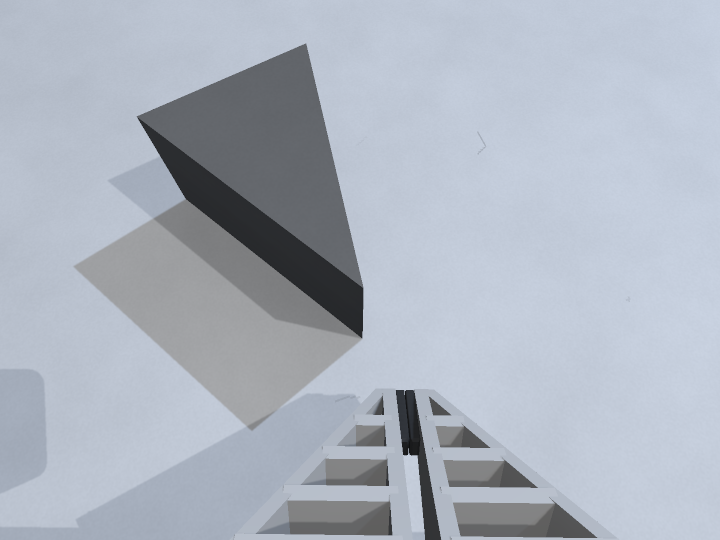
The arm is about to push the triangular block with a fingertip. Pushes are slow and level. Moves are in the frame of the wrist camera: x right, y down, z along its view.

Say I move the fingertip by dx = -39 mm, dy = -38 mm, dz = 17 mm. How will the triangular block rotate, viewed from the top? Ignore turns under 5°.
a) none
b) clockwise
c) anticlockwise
a
